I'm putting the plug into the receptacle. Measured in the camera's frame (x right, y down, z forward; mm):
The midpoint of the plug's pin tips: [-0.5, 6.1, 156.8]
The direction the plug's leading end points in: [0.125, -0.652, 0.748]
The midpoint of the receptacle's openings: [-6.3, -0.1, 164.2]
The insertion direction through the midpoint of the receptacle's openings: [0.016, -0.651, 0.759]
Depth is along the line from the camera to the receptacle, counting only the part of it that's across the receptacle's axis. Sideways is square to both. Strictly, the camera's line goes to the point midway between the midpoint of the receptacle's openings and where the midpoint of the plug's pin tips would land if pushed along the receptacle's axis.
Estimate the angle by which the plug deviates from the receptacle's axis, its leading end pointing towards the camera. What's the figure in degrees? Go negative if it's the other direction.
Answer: 1

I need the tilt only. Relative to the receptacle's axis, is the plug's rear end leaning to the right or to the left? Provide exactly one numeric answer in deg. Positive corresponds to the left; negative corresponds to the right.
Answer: 6

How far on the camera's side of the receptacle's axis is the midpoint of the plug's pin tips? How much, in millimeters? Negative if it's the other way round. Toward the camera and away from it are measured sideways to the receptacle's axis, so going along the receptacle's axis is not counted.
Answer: 0.4

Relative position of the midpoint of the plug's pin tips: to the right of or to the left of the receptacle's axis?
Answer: Right
